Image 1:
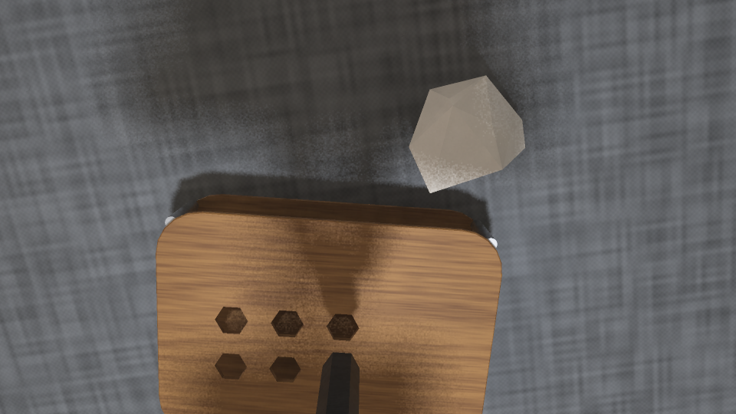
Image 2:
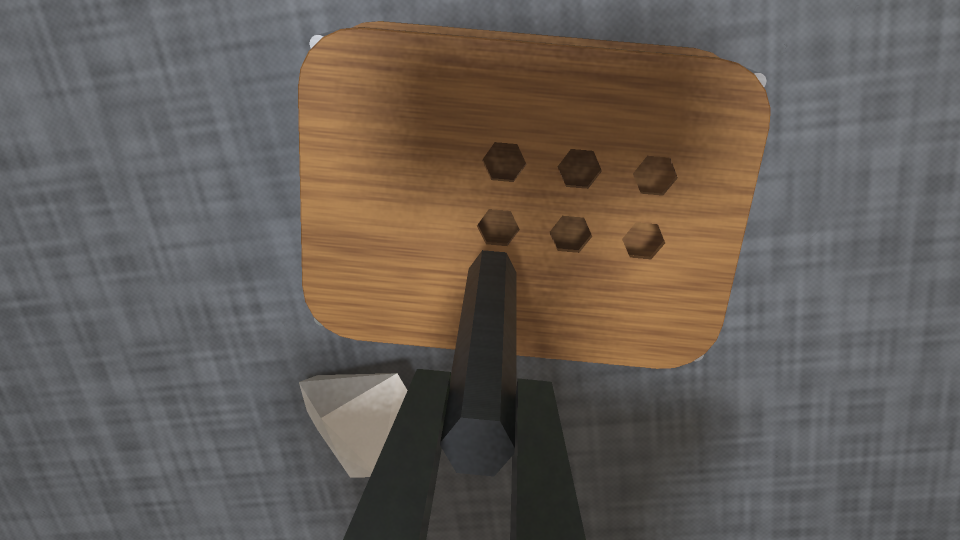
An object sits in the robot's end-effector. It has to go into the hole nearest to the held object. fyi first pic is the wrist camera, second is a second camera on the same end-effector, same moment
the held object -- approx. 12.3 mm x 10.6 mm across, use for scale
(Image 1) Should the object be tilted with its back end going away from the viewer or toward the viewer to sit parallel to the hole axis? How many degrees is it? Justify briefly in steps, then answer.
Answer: If it were straight, the object would be seen about 31° from end-on
It's seen about 31° from end-on
Its back end leans 31 - 31 = 0°
Final answer: 0°

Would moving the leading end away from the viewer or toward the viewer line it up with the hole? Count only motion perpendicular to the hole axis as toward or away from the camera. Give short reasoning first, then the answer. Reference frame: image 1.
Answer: Image 1: leading end at [341, 367], hole at [342, 327]
Image 2: leading end at [492, 270], hole at [498, 227]
Let g be the gap along the axis, d the offset away from image 1's camera, and s the offset to the right in image 1
s ≈ 0.4 mm
In image 1 it looks 12.8 mm out along the axis: 0.45 g + 0.89 d = 12.8
In image 2 it looks 11.0 mm out along the axis: 0.33 g - 0.94 d = 11.0
Solving: g = 30.4 mm, d = -1.0 mm
Final answer: away

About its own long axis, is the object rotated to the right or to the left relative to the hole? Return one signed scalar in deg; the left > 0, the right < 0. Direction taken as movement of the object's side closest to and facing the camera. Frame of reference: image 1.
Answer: 0
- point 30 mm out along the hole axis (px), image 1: [339, 368]
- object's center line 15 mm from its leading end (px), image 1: [339, 393]
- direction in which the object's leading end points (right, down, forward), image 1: [-0.01, -0.25, 0.97]
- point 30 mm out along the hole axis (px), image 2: [494, 266]
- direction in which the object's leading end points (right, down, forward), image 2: [0.05, -0.38, 0.92]
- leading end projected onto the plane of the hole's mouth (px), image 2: [496, 230]
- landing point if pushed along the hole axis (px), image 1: [343, 325]

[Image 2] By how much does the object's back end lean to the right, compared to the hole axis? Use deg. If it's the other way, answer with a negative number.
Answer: 0

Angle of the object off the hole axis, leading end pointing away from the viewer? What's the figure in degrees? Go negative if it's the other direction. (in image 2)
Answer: 0
